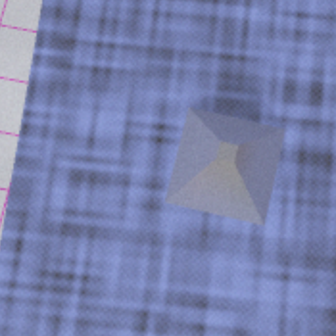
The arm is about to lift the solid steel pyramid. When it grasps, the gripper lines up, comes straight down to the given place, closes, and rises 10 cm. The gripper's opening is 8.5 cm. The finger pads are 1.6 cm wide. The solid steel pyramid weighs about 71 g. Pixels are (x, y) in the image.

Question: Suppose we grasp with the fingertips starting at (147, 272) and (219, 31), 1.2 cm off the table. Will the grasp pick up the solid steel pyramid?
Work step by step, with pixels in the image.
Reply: Way in: clear.
The fingers overlap it by 0.3 cm from their tips.
They meet a corner or a slope.
That's too steep for friction to hold.
Answer: No.
